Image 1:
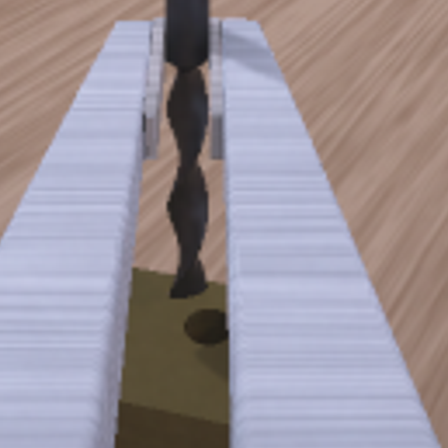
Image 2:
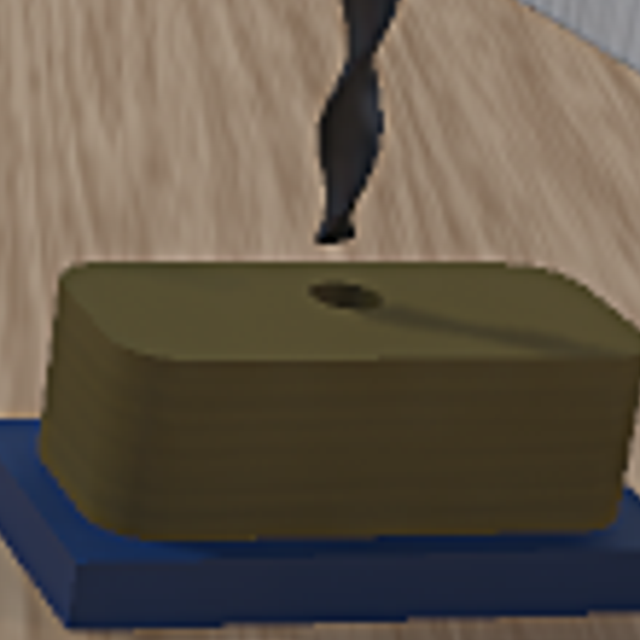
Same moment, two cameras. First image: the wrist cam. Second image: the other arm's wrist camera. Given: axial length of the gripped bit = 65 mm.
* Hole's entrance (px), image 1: (209, 326)
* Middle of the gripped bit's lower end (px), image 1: (188, 290)
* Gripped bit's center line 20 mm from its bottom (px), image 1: (187, 164)
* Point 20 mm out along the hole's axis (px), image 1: (209, 204)
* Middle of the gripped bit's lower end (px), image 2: (334, 237)
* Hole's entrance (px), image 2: (347, 296)
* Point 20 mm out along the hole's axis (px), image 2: (379, 92)
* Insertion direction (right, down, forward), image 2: [-0.11, 0.92, 0.37]
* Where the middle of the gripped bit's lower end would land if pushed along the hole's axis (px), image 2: (324, 301)
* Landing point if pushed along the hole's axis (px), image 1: (188, 328)

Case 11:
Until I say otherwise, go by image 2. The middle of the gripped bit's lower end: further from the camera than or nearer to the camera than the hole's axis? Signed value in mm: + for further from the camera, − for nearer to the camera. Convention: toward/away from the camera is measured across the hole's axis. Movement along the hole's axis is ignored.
-2

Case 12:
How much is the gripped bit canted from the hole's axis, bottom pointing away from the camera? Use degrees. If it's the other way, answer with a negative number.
-1

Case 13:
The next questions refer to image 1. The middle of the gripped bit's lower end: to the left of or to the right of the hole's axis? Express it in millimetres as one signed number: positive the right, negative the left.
-3

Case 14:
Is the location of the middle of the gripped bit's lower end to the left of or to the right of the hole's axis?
Left
